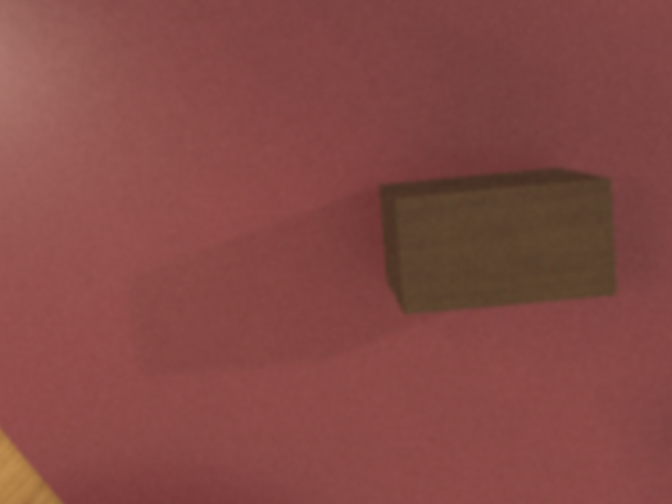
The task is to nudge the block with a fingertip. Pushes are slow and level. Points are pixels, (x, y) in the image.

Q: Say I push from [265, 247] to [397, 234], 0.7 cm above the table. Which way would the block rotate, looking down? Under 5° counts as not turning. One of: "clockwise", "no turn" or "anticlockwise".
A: no turn
